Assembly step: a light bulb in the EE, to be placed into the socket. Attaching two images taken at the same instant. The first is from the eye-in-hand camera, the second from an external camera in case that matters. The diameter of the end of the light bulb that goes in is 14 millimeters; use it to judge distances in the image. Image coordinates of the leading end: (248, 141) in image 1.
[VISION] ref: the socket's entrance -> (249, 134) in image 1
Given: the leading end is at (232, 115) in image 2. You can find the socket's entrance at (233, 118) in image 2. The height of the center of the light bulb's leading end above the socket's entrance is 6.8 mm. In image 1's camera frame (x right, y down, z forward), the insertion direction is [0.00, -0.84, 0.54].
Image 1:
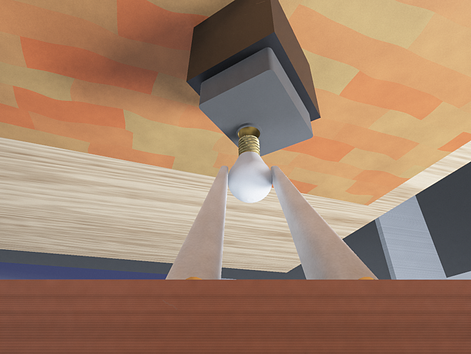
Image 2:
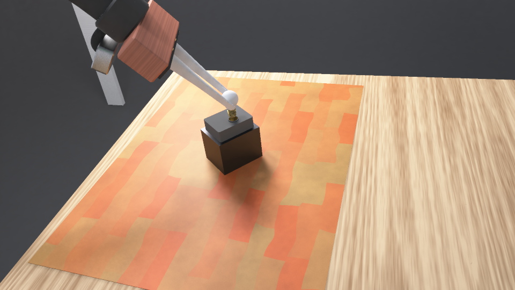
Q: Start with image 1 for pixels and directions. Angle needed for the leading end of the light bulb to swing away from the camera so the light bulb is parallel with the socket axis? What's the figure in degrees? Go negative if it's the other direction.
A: -1

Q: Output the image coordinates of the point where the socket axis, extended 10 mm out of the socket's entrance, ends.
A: (249, 145)

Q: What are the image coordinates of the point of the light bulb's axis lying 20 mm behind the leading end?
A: (249, 166)

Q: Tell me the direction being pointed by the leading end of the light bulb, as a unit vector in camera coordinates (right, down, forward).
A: [0.00, -0.84, 0.55]

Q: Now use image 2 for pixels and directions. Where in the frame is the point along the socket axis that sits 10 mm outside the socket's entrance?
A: (232, 113)

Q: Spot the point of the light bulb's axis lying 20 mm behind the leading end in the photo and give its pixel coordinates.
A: (230, 104)

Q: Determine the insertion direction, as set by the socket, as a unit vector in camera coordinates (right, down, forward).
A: [0.09, 0.79, 0.60]

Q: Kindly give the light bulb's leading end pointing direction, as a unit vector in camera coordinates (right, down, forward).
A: [0.10, 0.79, 0.60]

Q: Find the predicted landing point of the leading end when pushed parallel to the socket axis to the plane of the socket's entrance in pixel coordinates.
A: (232, 118)

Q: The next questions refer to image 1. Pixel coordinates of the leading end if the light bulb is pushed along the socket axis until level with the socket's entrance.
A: (248, 133)
